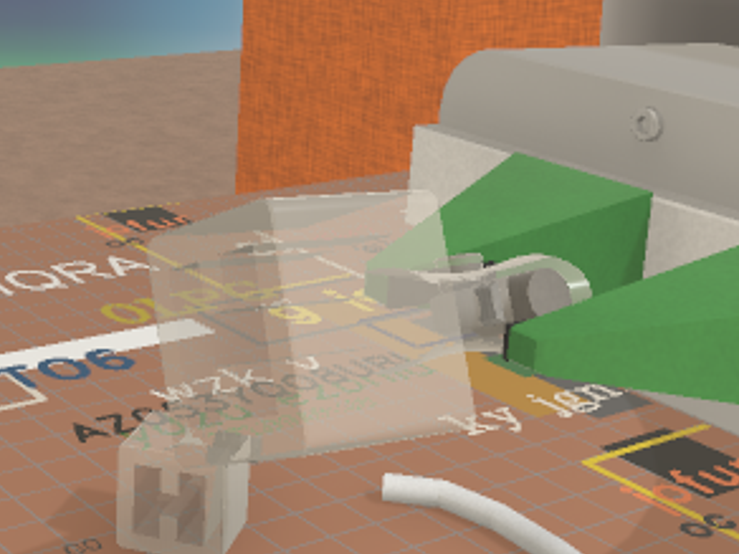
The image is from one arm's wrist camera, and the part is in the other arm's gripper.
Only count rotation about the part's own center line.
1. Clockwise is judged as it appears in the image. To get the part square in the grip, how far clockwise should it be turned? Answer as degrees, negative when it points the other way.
25
